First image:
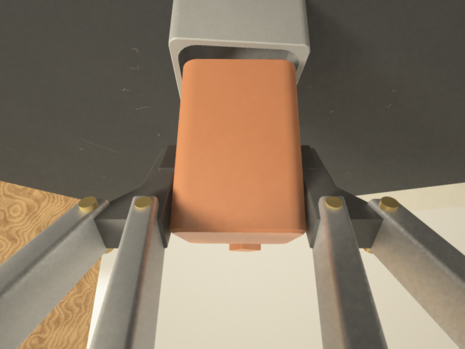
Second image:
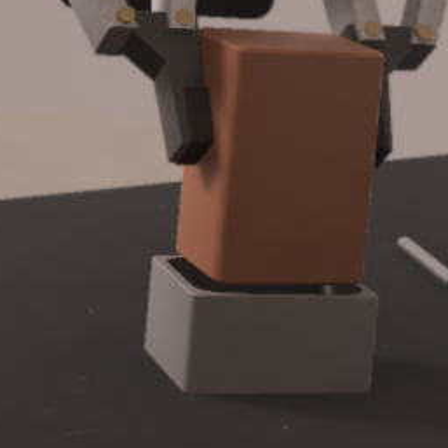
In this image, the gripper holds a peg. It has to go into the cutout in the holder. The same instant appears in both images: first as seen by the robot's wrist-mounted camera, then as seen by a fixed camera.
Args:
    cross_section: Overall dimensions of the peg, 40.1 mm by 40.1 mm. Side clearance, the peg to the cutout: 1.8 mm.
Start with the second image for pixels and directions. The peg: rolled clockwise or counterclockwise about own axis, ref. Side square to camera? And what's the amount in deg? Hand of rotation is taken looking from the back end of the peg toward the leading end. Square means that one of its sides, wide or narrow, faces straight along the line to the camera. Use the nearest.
counterclockwise, 20.2°
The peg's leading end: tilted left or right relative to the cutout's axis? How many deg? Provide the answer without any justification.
left, 0.3°
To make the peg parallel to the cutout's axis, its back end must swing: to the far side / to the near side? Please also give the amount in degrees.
far side, 1.3°
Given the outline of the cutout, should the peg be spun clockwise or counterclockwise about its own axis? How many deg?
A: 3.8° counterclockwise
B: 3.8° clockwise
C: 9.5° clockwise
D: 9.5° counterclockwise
B
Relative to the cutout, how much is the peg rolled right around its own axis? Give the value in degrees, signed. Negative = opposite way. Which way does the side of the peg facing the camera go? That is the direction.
3.8
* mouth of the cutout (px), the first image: [236, 87]
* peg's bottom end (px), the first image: [239, 91]
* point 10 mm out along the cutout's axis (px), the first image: [236, 108]
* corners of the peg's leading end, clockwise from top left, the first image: [183, 58], [294, 59], [279, 116], [198, 115]
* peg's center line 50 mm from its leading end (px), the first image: [238, 213]
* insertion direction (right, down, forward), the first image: [0.01, -0.94, 0.34]
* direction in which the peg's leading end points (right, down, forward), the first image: [0.01, -0.95, 0.32]
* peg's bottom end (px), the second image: [268, 267]
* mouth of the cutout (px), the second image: [263, 275]
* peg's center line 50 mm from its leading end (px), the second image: [286, 74]
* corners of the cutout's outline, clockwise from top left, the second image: [160, 256], [320, 259], [370, 295], [200, 292]
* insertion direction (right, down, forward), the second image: [-0.09, 0.99, 0.06]
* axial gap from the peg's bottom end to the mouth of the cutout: 2 mm
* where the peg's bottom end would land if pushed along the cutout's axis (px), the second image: [267, 275]
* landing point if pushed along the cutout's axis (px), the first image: [239, 87]
